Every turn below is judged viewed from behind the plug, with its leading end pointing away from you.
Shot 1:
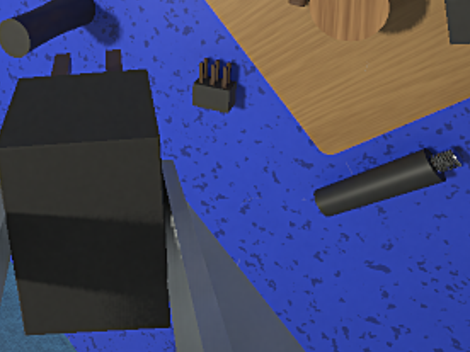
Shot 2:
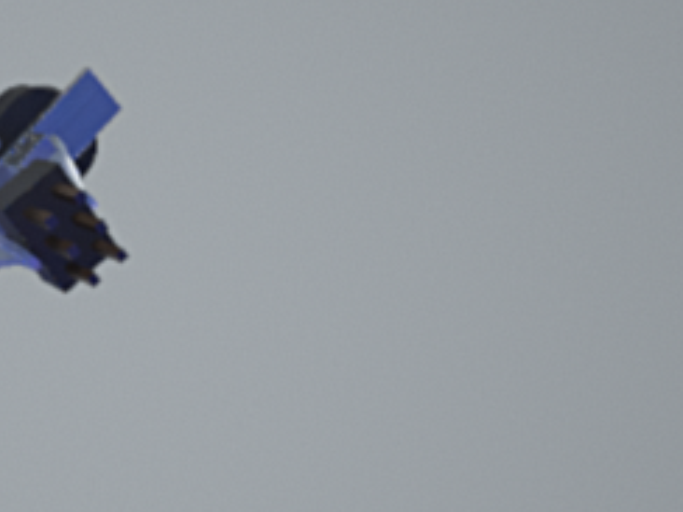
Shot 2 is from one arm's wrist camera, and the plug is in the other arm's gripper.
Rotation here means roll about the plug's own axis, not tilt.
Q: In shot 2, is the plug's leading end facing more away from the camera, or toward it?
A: Toward

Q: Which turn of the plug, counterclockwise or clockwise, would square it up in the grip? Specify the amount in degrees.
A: Clockwise, 7 deg

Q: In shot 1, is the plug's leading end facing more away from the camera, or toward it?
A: Away

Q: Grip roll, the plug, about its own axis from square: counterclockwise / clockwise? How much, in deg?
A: Counterclockwise, 7 deg
